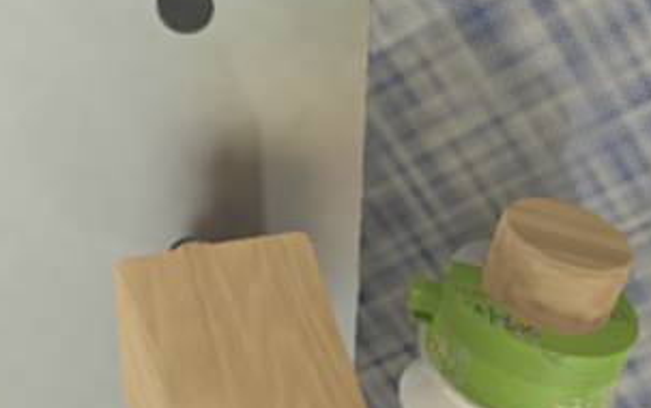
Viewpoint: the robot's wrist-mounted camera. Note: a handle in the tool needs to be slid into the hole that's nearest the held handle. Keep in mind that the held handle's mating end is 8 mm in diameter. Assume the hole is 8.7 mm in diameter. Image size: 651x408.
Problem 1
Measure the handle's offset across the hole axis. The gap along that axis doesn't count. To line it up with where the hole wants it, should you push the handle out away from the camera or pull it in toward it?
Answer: Push out
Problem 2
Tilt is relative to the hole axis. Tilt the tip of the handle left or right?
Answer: Right
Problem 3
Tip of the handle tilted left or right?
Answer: Left
